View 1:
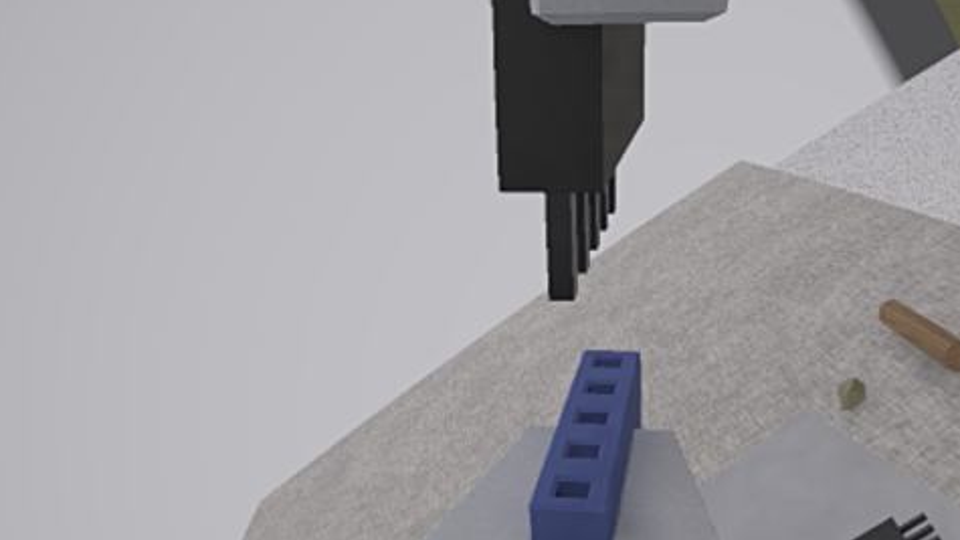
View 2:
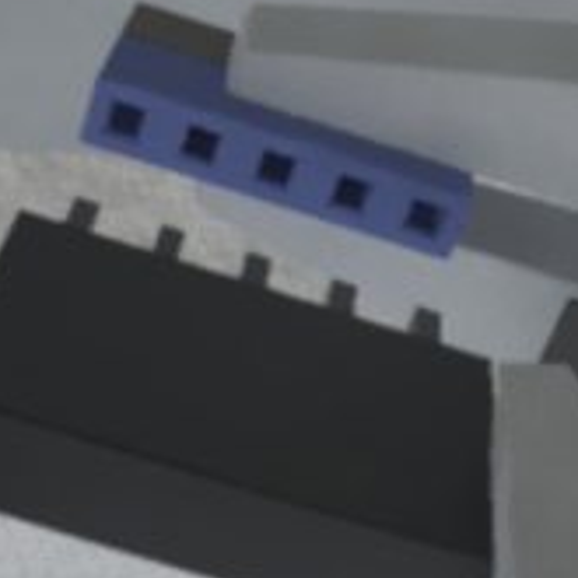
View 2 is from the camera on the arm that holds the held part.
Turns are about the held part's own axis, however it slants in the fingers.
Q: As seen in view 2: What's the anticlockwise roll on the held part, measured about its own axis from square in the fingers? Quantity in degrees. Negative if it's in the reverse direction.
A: -19
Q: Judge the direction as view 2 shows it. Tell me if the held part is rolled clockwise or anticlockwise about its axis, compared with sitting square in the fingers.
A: Clockwise
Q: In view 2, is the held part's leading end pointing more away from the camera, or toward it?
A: Away
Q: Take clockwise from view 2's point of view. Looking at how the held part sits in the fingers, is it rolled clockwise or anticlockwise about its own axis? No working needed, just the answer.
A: Clockwise
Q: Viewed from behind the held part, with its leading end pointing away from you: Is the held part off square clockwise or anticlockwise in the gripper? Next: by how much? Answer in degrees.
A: 19° clockwise
